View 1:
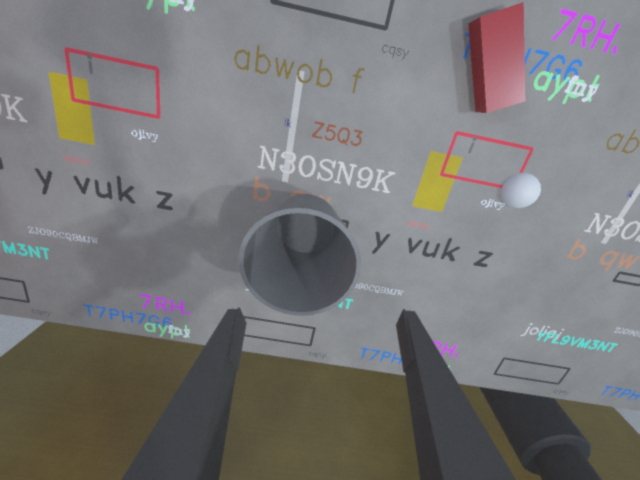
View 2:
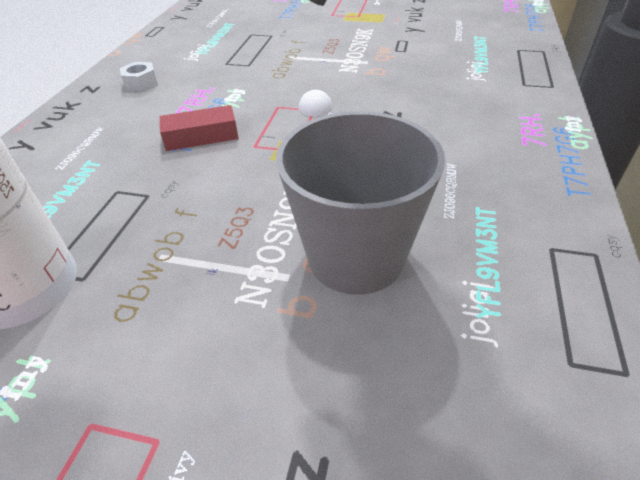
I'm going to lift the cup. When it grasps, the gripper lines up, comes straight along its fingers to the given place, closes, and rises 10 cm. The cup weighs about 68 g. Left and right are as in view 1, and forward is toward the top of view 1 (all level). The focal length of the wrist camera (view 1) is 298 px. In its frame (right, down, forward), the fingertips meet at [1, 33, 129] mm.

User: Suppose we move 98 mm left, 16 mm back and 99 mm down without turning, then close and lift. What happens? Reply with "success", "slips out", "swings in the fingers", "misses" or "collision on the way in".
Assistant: collision on the way in
